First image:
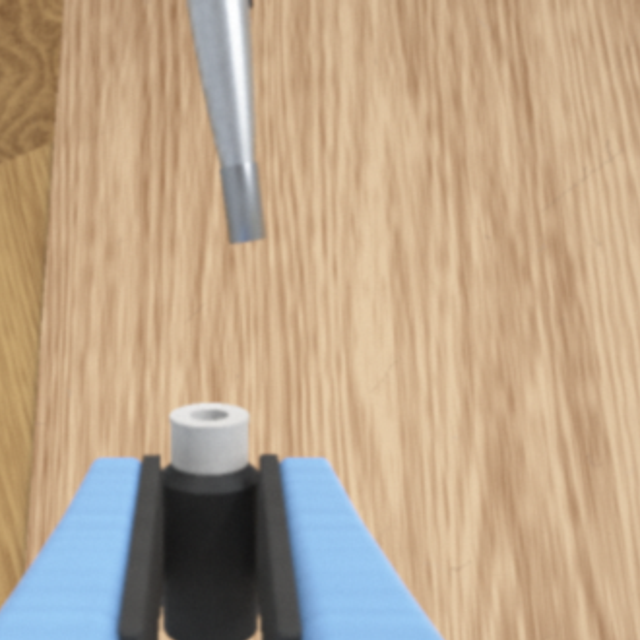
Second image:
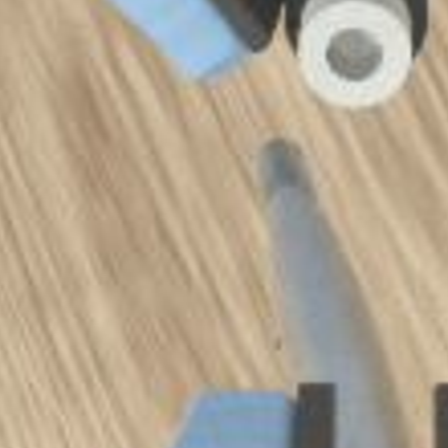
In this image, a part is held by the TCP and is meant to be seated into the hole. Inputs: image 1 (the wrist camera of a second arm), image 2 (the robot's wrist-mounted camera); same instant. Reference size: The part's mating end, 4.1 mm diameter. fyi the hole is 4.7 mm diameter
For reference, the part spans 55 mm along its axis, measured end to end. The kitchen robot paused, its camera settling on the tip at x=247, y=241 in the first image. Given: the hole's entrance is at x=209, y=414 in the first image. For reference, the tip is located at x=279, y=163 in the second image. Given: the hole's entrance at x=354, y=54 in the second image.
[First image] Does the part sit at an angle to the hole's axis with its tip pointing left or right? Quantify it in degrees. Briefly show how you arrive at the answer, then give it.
Tip at x=247, y=241
20 mm back along its center line: x=222, y=38
If it were straight, that would be at x=250, y=33
The difference has a component of 27.6 px left
At about 10.05 px/mm, that's 27.6 / 10.05 = 2.7 mm
Its rear end leans asin(2.7 / 20) = 8° that way, so its tip points right
=> Right, 8 degrees
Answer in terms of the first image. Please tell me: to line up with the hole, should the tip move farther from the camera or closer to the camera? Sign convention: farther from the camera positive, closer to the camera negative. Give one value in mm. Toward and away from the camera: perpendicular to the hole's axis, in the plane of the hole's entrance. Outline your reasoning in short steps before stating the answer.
The first image: tip at x=247, y=241, hole at x=209, y=414
The second image: tip at x=279, y=163, hole at x=354, y=54
Let g be the gap along the axis, d the offset away from the first image's camera, and s the offset to the right in the first image
s ≈ 4.3 mm
In the first image it looks 18.4 mm out along the axis: 0.95 g + 0.3 d - 0.01 s = 18.4
In the second image it looks -5.2 mm across the axis (right is positive): 0.61 d - 0.79 s = -5.2
Solving: g = 20.3 mm, d = -3.0 mm
=> 3.0
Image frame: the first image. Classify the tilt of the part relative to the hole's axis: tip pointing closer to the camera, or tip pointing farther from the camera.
Closer
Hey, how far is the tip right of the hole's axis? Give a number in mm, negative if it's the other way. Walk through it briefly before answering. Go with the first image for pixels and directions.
Tip at x=247, y=241, hole at x=209, y=414
Gap along the axis ≈ 20.2 mm
Pushed straight in, it lands at x=246, y=422
Its miss has a component of 36.7 px right
Scale that way ≈ 8.63 px/mm
Offset = 36.7 / 8.63 = 4.3 mm
=> 4.3
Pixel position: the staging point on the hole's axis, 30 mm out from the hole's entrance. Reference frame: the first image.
x=208, y=143
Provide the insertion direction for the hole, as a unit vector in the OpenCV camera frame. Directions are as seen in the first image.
[0.03, 0.92, 0.39]
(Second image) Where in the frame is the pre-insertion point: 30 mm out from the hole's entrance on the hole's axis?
x=346, y=225
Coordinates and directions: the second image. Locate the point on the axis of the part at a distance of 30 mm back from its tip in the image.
x=339, y=373
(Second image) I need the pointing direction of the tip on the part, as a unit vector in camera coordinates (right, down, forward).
[-0.13, -0.59, 0.80]
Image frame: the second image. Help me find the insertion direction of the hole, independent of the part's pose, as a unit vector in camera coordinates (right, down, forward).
[0.04, -0.59, 0.80]
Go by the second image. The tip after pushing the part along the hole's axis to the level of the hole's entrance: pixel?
x=291, y=54
